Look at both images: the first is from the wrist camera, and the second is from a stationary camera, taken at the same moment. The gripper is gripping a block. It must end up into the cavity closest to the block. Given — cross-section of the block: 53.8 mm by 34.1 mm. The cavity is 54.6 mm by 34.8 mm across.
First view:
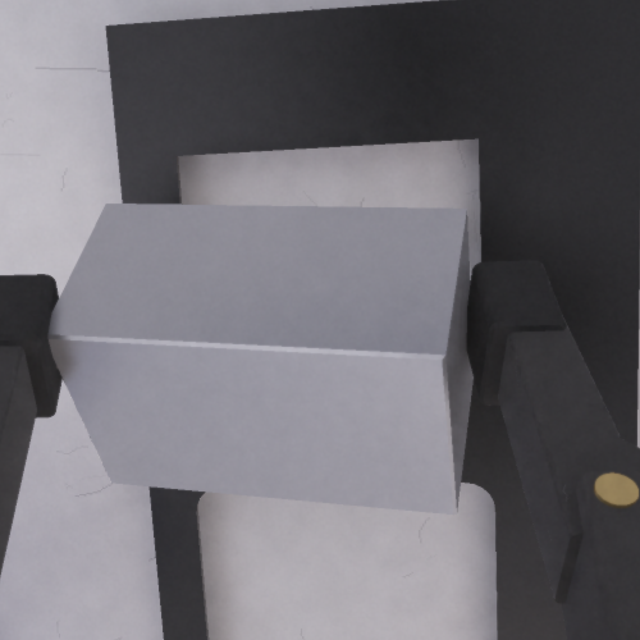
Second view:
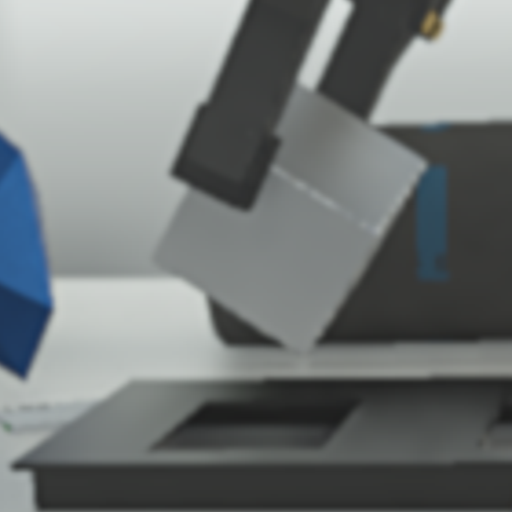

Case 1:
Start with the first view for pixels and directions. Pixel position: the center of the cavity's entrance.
(329, 243)

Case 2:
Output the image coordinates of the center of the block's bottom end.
(296, 288)

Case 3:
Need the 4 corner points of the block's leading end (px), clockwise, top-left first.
(110, 203), (464, 208), (471, 368), (162, 351)

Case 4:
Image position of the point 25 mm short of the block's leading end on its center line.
(260, 413)

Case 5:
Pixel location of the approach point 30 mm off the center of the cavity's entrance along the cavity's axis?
(315, 272)

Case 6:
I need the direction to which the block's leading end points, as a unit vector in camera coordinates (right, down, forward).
[0.22, -0.73, 0.65]

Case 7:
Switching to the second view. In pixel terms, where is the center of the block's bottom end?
(260, 269)

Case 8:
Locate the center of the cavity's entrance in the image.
(260, 423)

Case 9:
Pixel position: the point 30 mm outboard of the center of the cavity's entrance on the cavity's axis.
(253, 273)

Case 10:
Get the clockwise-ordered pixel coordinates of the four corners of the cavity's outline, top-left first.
(144, 451), (206, 399), (365, 398), (321, 450)

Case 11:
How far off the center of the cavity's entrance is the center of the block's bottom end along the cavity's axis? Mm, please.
31 mm

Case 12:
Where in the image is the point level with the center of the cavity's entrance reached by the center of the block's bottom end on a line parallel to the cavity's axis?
(267, 426)

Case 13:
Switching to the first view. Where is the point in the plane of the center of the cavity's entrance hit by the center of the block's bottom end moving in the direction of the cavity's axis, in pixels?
(313, 255)

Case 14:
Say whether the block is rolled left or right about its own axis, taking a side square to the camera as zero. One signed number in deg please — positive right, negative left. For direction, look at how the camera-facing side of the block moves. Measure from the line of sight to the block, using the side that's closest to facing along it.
-20

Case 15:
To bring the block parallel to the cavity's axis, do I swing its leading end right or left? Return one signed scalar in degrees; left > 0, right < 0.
7

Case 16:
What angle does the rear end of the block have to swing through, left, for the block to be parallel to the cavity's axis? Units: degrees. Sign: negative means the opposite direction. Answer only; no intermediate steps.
-7

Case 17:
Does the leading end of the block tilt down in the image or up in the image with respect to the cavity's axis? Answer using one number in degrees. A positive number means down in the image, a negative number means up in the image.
-34

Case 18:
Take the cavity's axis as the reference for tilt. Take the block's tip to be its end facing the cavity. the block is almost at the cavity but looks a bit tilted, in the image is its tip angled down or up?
its tip is angled up.

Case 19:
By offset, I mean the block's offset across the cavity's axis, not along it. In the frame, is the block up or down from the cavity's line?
It's down from the line in the frame.

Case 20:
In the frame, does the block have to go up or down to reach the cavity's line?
It has to go up in the frame.

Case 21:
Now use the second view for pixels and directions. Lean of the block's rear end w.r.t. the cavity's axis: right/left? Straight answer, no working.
right

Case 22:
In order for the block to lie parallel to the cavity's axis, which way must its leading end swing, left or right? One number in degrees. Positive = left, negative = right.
-30
